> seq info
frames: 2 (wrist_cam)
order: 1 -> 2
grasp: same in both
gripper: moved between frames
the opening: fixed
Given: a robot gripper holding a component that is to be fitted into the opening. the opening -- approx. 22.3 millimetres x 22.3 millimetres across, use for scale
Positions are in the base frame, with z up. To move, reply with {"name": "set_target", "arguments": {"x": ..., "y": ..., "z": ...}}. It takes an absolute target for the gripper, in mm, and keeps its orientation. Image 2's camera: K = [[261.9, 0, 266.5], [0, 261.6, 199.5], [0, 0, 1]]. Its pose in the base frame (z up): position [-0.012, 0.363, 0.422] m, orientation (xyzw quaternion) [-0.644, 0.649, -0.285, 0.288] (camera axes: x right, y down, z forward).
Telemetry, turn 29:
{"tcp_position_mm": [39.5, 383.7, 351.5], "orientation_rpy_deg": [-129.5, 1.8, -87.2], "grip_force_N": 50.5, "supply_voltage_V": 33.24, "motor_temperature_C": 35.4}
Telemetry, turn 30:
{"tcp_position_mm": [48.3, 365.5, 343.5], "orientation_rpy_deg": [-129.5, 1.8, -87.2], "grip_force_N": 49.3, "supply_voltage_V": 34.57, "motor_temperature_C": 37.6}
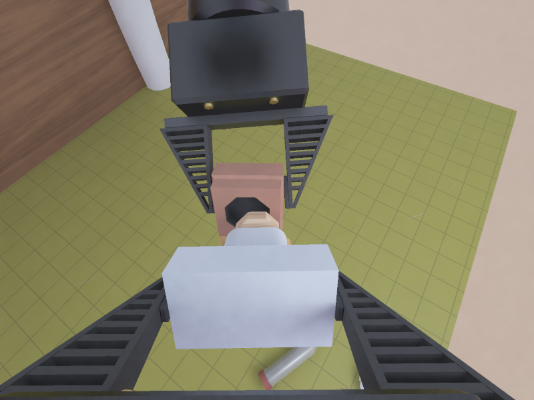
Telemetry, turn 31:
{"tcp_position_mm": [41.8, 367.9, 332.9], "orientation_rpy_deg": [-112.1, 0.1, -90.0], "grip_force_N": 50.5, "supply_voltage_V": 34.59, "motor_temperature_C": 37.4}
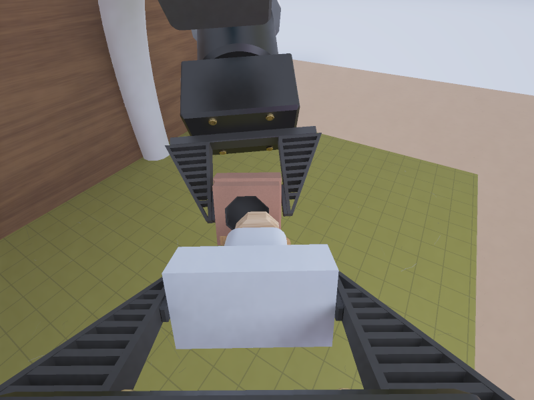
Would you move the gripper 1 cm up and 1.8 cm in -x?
{"name": "set_target", "arguments": {"x": 23.8, "y": 367.9, "z": 342.9}}

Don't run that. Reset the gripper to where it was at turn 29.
{"name": "set_target", "arguments": {"x": 39.5, "y": 383.7, "z": 351.5}}
